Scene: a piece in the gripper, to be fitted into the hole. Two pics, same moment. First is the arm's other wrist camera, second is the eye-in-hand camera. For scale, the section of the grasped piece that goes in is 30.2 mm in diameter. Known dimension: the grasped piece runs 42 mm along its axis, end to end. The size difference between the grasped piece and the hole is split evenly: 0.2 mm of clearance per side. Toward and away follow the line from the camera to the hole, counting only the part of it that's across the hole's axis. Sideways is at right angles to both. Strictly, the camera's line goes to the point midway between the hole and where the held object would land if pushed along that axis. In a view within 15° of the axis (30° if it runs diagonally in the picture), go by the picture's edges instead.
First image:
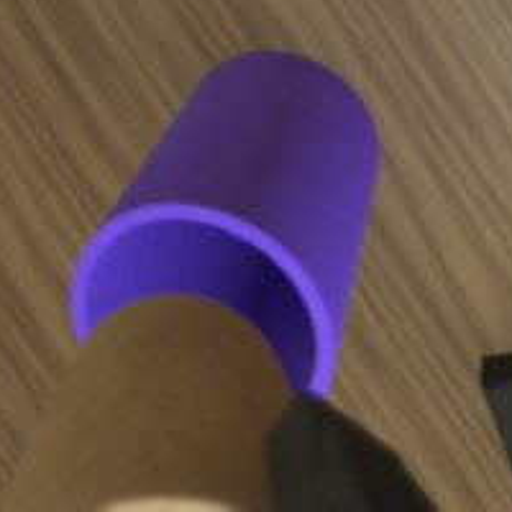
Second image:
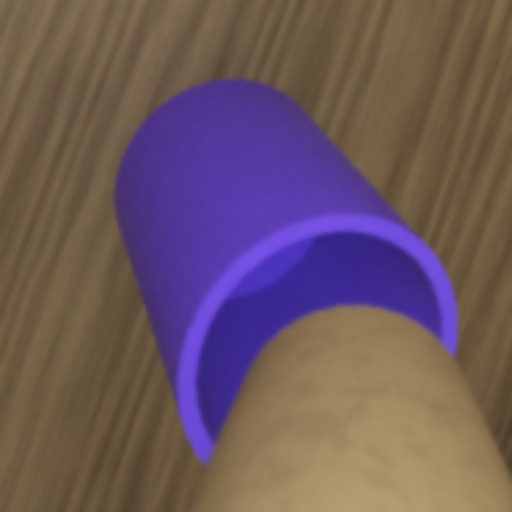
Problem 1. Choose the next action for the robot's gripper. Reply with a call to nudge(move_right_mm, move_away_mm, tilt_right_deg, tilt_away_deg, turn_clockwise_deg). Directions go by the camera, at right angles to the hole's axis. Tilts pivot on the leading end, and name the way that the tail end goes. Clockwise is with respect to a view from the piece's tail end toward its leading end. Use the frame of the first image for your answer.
nudge(-1.2, 1.1, -11, 19, 0)
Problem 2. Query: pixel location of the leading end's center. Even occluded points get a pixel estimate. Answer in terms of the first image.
(174, 404)
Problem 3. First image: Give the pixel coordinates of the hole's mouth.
(196, 328)
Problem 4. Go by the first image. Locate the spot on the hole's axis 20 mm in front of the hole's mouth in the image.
(143, 449)
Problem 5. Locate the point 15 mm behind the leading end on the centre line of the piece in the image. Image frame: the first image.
(173, 486)
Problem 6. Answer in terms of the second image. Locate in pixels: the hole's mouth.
(324, 357)
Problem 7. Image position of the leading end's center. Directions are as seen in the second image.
(354, 426)
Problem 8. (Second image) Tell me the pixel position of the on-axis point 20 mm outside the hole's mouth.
(390, 471)
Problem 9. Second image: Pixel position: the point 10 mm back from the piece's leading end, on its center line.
(355, 485)
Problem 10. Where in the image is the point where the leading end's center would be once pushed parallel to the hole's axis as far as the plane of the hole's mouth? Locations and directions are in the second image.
(313, 352)
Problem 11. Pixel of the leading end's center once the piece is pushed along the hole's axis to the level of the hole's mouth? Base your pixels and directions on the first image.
(208, 326)
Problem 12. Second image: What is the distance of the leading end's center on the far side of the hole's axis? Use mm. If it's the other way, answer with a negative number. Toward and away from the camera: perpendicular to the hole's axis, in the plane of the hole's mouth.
-1.4
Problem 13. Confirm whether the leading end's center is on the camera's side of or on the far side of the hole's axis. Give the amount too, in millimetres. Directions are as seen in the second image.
camera's side, 1.4 mm
